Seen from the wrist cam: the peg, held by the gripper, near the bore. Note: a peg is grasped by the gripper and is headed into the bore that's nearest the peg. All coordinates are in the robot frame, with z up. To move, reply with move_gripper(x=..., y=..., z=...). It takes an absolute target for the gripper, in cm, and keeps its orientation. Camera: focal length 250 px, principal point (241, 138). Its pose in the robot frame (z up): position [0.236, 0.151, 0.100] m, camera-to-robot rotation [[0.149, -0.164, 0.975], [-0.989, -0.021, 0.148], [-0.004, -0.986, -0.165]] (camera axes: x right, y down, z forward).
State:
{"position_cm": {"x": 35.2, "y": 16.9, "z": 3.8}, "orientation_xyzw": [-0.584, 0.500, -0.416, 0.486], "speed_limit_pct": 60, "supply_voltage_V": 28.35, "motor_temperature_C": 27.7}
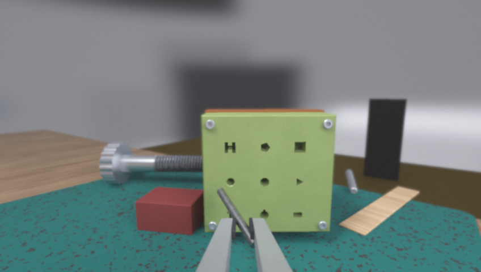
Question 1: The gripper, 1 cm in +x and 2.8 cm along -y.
move_gripper(x=36.2, y=14.1, z=3.8)

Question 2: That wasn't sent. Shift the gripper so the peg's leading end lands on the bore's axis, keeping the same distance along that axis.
move_gripper(x=35.3, y=16.4, z=3.9)
